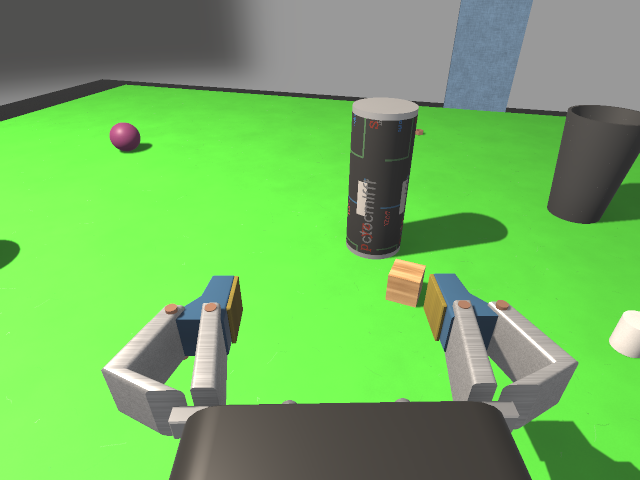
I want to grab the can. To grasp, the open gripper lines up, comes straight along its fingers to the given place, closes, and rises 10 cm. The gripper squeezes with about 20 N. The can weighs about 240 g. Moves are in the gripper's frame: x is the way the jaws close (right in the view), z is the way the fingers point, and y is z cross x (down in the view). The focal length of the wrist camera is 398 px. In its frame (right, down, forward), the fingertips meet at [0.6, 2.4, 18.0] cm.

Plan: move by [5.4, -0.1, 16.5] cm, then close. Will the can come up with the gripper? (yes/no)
no

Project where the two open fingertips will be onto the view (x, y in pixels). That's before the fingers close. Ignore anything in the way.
[338, 158] and [442, 157]

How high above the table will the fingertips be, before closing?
9.9 cm

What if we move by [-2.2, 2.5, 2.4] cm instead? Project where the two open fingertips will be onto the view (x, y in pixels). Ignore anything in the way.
[211, 300] and [367, 298]

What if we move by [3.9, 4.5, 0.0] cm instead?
[325, 360] and [487, 357]
